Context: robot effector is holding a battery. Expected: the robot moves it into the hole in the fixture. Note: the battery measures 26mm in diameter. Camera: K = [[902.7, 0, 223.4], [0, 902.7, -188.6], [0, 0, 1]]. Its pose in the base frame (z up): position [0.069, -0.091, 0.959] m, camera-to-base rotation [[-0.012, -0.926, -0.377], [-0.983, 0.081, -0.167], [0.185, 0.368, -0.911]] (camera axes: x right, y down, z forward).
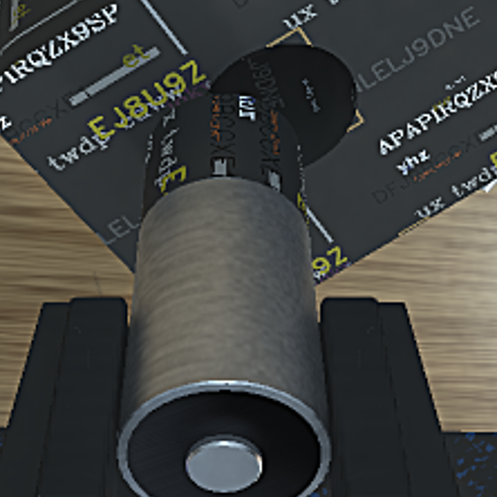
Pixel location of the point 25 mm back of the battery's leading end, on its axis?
[223, 278]

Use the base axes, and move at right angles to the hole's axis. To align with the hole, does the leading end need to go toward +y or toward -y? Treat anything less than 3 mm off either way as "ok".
-y

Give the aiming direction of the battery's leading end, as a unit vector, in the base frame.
[0.00, -0.19, -0.98]

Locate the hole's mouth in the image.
[279, 111]

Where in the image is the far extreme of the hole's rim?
[296, 170]

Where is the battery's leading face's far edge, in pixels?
[241, 208]

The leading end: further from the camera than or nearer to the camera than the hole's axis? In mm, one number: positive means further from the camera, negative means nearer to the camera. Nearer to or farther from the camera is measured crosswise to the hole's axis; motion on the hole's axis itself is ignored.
+0.4

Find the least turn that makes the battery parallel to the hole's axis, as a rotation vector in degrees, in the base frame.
[11, 0, 0]

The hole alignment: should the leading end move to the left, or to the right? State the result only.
right

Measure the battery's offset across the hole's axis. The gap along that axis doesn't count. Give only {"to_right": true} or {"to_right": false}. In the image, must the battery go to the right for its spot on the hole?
{"to_right": true}

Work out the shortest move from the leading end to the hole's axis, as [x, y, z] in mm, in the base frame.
[3.0, -10.9, 0.0]

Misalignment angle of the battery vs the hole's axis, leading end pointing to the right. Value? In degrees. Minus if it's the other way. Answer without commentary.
+10.4

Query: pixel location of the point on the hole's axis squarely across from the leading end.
[286, 130]

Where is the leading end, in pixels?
[223, 153]

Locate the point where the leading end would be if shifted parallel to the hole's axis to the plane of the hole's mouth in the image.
[218, 133]

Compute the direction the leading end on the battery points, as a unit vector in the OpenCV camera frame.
[0.00, -0.38, 0.92]

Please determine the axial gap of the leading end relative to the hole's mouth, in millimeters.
4.7

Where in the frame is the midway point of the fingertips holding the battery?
[223, 328]

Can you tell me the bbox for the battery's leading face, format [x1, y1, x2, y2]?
[148, 92, 299, 210]

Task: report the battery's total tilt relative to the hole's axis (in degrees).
10.7
